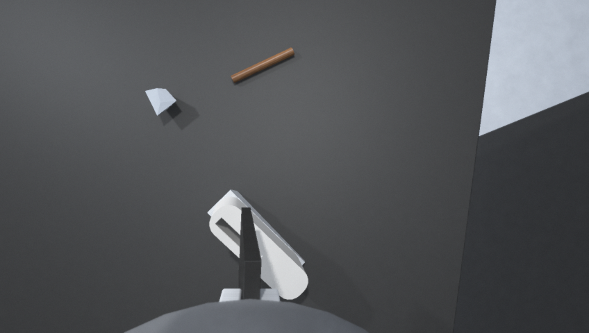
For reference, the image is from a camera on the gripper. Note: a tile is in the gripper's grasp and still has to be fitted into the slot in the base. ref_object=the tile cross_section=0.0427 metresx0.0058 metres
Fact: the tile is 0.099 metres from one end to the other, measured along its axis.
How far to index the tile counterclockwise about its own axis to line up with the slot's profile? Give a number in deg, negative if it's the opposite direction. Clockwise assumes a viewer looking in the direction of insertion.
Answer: 47
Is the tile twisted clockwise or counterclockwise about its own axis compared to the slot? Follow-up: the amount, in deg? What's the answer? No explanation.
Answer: clockwise, 47°
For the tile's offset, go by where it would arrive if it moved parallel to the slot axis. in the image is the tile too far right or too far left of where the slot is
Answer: too far right
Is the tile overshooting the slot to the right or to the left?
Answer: right
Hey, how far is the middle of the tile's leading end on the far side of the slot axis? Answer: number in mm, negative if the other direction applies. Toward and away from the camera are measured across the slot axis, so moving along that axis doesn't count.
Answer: -11
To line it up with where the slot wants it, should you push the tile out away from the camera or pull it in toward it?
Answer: Push out
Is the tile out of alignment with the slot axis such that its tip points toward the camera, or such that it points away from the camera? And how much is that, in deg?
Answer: 0°
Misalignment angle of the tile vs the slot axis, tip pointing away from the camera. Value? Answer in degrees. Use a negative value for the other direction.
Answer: 0
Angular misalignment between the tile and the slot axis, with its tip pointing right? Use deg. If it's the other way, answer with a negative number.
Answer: -1
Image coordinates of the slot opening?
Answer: [238, 240]
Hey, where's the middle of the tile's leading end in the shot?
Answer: [244, 239]
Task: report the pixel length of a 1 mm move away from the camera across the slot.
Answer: 1.3
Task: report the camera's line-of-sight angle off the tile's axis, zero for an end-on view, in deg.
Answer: 16°
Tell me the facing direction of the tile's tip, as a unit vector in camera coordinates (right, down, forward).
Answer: [-0.17, -0.06, 0.98]
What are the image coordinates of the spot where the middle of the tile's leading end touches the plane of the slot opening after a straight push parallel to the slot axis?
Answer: [244, 225]
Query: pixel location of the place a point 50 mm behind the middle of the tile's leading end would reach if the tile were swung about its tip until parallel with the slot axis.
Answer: [245, 269]
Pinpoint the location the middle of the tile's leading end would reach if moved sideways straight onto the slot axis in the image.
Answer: [238, 257]
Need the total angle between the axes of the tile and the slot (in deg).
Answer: 1°
